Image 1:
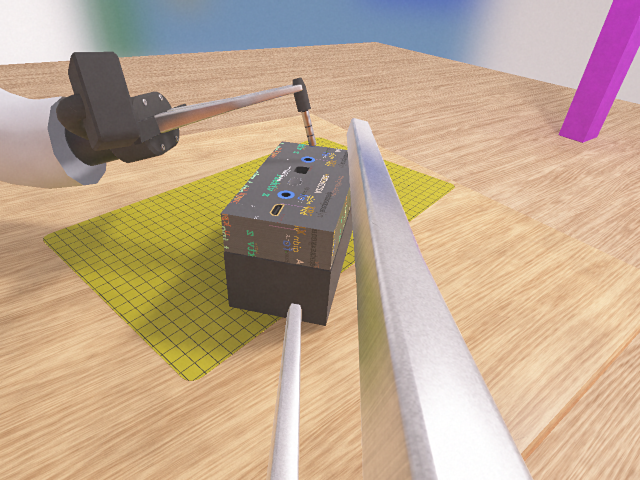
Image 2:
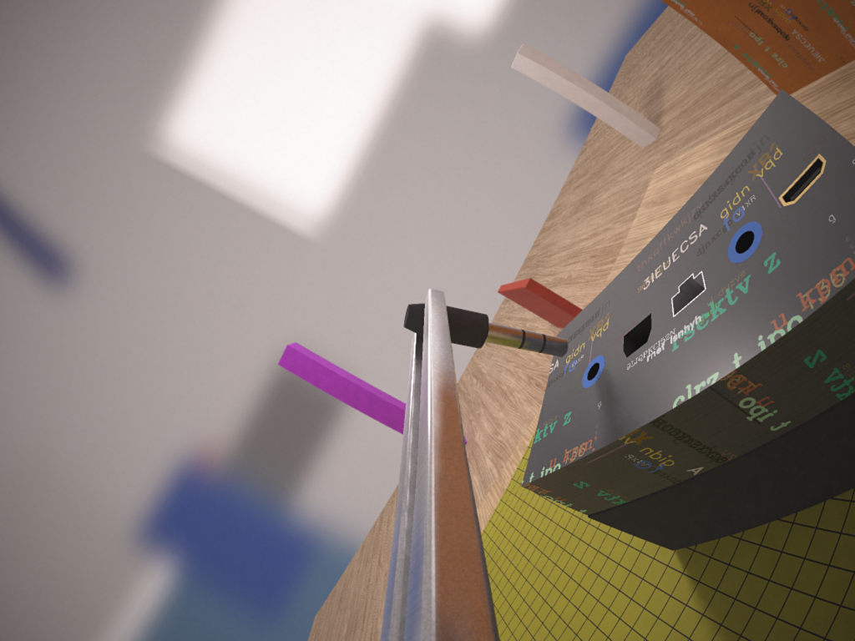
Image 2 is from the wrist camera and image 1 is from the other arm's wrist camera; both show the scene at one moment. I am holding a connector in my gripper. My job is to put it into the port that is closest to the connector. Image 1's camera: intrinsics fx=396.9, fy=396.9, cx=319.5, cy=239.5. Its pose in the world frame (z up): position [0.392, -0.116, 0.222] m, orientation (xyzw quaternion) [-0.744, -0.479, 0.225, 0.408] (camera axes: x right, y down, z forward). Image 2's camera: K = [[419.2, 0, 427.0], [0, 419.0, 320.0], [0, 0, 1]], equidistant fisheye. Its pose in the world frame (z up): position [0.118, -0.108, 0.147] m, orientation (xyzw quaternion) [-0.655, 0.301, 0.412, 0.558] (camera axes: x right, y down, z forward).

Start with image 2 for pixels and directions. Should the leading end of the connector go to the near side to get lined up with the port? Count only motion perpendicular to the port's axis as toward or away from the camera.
Yes

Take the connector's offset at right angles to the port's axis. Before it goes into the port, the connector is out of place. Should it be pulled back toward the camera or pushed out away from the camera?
Pulled back

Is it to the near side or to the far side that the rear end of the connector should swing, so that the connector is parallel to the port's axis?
Far side

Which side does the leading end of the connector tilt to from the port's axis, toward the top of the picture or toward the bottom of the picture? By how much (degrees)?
Up, 16 deg

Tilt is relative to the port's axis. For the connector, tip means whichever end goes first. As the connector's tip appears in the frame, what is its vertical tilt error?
Tip tilted up

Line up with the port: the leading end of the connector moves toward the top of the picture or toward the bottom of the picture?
Down

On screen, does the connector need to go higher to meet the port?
No
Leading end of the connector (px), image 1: x=313, y=146
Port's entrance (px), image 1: x=308, y=159
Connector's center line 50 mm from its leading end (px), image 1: x=298, y=84
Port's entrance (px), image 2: x=593, y=371
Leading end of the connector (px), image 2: x=564, y=348
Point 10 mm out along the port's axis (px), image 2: x=570, y=358
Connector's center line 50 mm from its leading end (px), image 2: x=420, y=318
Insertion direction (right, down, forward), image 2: [0.87, 0.48, 0.04]
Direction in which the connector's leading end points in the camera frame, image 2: [0.97, 0.20, 0.17]
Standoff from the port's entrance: 12.1 mm
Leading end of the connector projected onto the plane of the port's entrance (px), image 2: x=592, y=364
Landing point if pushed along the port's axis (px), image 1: x=312, y=159
